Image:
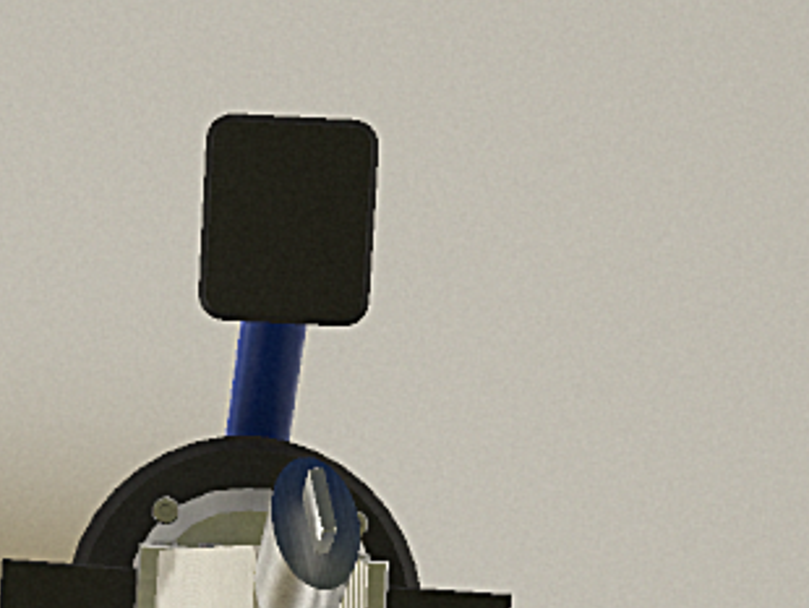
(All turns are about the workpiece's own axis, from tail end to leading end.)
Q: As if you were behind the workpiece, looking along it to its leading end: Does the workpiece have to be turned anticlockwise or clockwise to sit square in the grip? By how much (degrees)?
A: Anticlockwise, 14 deg

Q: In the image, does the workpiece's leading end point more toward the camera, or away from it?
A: Toward

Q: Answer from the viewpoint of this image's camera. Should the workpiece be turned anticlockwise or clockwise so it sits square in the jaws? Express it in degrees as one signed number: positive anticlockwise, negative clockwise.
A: -14
